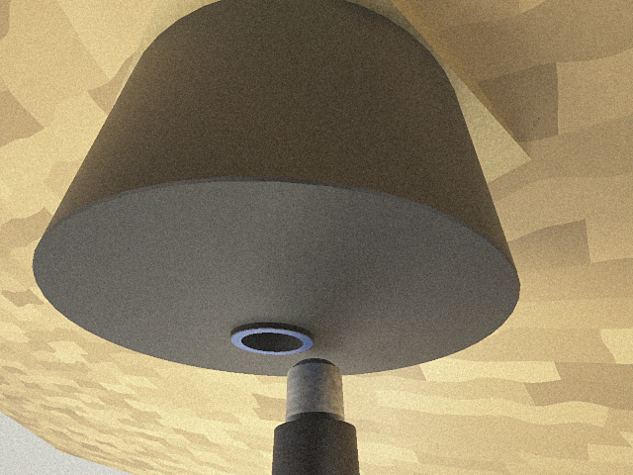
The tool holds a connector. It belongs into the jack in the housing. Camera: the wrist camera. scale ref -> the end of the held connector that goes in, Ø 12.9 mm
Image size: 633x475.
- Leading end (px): (314, 366)
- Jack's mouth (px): (272, 342)
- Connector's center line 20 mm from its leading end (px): (315, 463)
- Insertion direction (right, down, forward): [0.01, -0.83, 0.56]
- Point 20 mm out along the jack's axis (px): (263, 450)
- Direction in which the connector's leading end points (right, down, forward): [-0.01, -0.73, 0.68]
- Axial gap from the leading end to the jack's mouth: 2.0 mm
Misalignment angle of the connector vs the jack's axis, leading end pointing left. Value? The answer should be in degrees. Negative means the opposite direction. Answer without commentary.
1
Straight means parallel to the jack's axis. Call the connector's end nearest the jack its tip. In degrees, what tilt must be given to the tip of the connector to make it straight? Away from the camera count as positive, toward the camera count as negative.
-9°
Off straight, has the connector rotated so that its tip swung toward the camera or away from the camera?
Away from the camera
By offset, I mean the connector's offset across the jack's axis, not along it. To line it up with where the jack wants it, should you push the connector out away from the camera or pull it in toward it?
Pull in
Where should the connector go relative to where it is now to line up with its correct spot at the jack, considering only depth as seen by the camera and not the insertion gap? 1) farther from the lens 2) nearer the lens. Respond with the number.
2
